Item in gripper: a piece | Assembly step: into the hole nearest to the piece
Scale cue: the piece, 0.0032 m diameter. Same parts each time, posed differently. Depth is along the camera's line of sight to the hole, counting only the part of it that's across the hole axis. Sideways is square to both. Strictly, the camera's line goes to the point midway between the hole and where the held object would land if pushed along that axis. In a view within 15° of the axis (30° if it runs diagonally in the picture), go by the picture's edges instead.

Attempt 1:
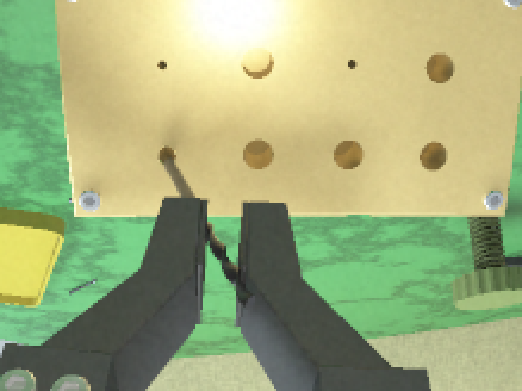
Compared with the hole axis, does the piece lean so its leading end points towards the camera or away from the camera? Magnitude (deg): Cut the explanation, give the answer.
0.5 degrees towards
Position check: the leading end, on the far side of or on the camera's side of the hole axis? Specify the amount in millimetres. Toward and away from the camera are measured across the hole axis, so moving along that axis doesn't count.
1.3 mm to the far side
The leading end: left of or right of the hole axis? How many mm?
1.3 mm right

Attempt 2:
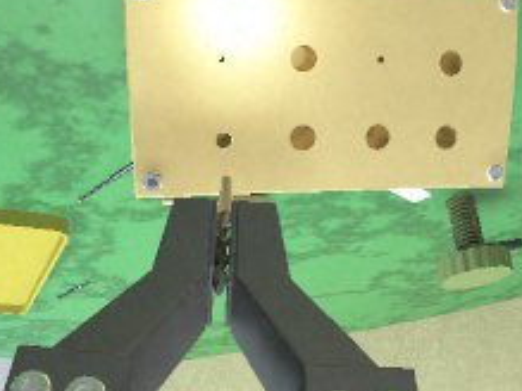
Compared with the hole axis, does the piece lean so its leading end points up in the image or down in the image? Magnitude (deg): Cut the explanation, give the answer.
1.4 degrees up
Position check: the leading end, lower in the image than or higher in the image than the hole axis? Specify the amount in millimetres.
7.0 mm lower
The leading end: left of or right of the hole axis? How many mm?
0.6 mm left

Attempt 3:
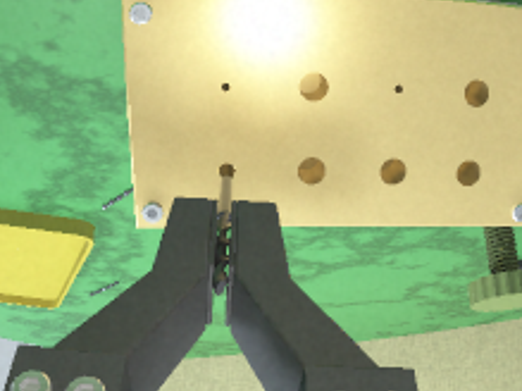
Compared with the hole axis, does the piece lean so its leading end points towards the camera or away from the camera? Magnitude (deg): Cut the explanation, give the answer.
0.0 degrees
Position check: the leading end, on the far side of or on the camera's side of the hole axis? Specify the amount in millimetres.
0.0 mm
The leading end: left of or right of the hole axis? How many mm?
0.0 mm

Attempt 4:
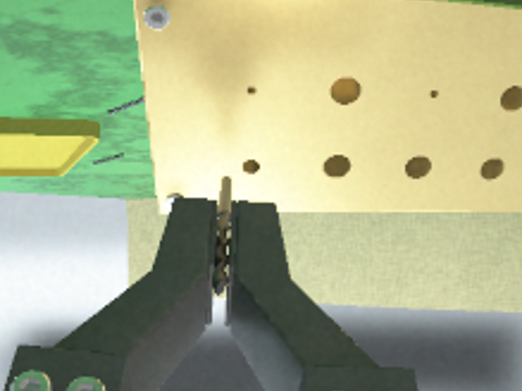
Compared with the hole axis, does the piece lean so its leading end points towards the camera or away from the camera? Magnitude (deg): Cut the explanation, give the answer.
20.0 degrees away
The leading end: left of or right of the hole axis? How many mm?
6.7 mm left
